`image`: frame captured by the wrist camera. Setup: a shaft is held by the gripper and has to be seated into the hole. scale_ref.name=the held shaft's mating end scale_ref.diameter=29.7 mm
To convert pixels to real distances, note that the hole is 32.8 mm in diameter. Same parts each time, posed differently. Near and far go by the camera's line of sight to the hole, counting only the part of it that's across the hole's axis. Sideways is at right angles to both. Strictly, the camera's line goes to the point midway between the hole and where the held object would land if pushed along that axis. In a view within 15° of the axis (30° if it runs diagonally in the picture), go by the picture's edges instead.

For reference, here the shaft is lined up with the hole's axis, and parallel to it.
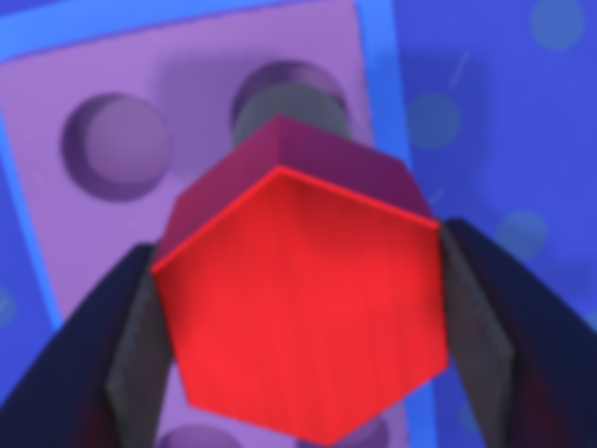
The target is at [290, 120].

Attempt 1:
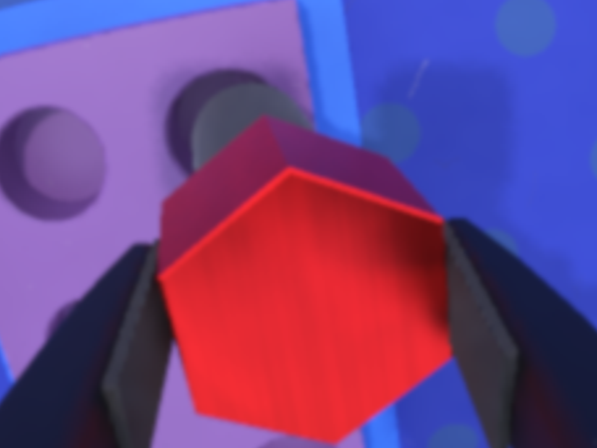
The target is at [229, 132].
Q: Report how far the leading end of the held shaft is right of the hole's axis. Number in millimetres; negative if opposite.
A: 6

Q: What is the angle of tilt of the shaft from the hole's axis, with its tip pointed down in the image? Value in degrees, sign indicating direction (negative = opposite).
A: -1

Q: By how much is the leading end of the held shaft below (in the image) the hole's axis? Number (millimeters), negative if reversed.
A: 0

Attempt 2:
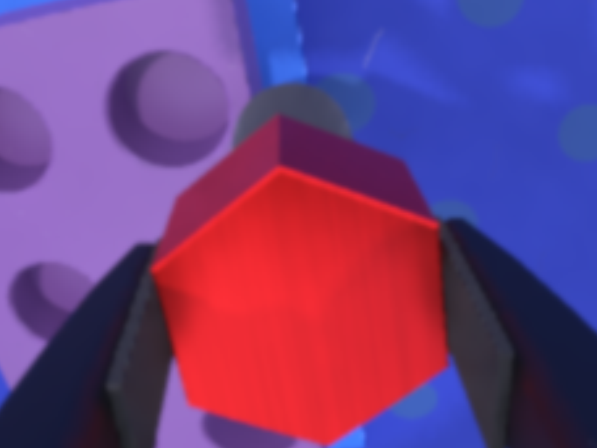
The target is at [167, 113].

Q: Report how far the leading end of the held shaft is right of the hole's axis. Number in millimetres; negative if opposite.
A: 33

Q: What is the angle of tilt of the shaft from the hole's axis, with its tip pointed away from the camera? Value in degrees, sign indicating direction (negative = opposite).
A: 10
